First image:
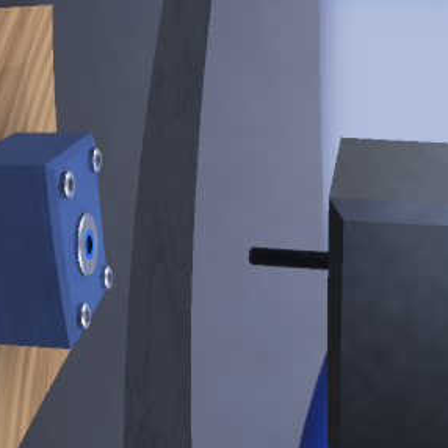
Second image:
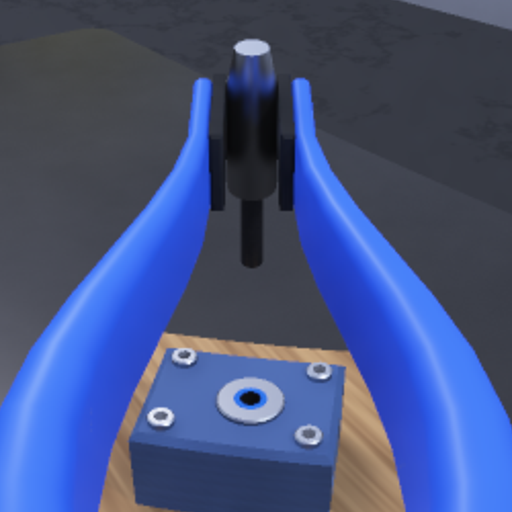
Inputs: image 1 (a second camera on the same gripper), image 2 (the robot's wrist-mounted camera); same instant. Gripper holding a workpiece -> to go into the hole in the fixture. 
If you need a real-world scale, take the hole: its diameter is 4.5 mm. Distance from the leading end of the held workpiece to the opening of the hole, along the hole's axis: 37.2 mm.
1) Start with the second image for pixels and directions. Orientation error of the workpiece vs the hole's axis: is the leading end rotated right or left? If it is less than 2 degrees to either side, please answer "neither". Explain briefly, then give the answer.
Leading end at (251, 263)
30 mm back along its center line: (251, 127)
If it were straight, that would be at (252, 115)
The difference has a component of 0.4 px left
At about 6.01 px/mm, that's 0.4 / 6.01 = 0.1 mm
Its back end leans asin(0.1 / 30) = 0° that way
Answer: neither
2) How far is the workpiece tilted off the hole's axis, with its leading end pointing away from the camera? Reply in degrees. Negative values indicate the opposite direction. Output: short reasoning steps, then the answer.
If it were straight, the workpiece would be seen about 56° from end-on
It's seen about 48° from end-on
Its back end leans 56 - 48 = 8° toward the camera, so its leading end points away from the camera
Answer: 8
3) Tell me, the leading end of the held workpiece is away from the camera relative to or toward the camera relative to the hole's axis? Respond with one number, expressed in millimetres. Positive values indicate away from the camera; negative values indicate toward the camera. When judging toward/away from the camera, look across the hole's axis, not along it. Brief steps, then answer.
The second image: leading end at (251, 263), hole at (250, 398)
The first image: leading end at (249, 255), hole at (89, 244)
Let g be the gap along the axis, d the offset away from the second image's camera, and s the offset to the right in the second image
s ≈ 0.2 mm
In the second image it looks 25.1 mm out along the axis: 0.74 g + 0.68 d = 25.1
In the first image it looks 34.6 mm out along the axis: 0.95 g + 0.26 d + 0.16 s = 34.6
Solving: g = 37.4 mm, d = -3.8 mm
Answer: -3.8
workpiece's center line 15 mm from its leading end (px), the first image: (318, 260)
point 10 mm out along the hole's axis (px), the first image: (131, 245)
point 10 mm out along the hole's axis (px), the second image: (250, 363)
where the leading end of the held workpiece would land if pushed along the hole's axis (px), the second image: (251, 409)
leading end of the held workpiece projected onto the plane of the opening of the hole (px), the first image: (85, 253)
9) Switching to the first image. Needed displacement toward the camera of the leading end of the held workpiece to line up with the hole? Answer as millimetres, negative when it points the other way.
-2.8
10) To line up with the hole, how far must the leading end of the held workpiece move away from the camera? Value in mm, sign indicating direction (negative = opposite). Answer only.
2.8
